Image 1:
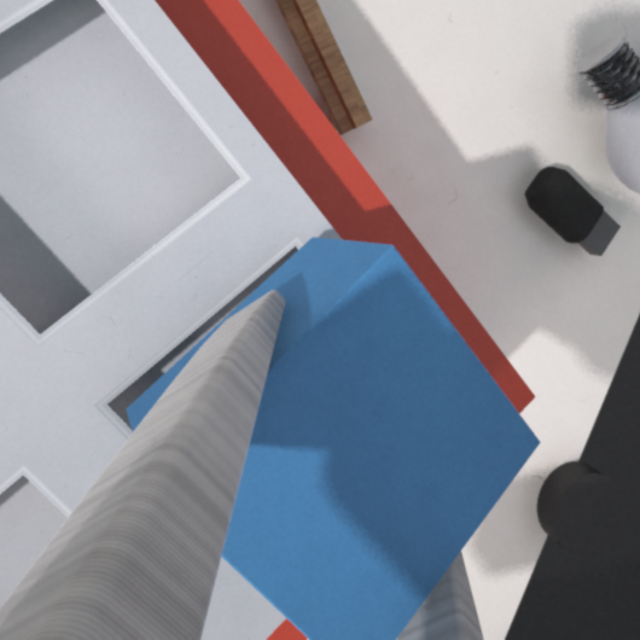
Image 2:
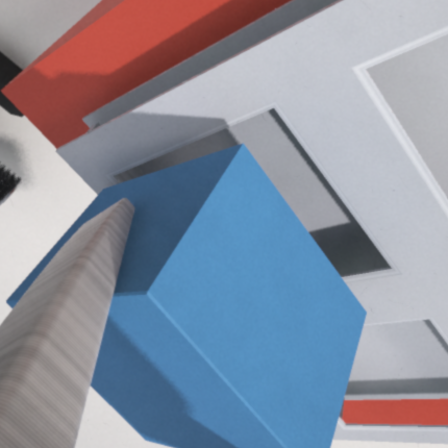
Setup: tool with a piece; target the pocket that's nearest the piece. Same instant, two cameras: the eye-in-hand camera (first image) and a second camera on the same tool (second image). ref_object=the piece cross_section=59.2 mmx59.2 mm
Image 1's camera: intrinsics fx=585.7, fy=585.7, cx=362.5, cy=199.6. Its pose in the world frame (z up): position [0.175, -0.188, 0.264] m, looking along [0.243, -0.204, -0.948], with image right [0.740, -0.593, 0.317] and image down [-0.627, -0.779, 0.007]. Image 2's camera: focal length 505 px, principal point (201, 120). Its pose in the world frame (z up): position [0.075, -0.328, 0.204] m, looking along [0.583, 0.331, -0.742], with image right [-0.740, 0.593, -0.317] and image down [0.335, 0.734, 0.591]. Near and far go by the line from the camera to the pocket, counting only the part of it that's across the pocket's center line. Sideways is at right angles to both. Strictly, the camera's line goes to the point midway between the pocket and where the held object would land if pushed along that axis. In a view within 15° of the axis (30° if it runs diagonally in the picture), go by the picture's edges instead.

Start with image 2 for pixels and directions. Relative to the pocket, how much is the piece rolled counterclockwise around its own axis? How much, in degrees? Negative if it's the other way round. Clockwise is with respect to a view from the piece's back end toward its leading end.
1
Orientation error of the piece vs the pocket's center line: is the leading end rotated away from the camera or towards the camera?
Towards
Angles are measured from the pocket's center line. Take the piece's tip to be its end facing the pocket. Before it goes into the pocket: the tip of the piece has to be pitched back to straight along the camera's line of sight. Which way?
Away from the lens
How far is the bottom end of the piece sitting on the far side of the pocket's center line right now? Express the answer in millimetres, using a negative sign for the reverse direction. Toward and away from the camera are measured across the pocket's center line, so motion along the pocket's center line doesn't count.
4.3
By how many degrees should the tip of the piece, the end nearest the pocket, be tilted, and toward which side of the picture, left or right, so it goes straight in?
8° to the left
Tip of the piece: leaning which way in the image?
Right
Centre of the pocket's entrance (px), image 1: (279, 405)
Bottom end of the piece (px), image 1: (298, 398)
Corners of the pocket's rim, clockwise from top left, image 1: (106, 405), (296, 246), (424, 404), (261, 566)
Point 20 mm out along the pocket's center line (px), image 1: (294, 433)
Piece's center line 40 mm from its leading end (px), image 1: (369, 455)
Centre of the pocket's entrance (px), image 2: (244, 221)
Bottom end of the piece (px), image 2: (224, 244)
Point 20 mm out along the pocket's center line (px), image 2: (225, 278)
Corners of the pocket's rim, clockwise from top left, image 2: (111, 177), (273, 109), (392, 270), (225, 298)
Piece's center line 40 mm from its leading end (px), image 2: (154, 370)
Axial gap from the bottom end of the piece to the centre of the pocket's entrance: 6.9 mm
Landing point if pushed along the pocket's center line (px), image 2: (231, 226)
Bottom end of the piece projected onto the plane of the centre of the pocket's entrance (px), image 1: (293, 389)
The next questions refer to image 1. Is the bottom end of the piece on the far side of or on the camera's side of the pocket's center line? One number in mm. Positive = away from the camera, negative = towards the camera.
-1.3
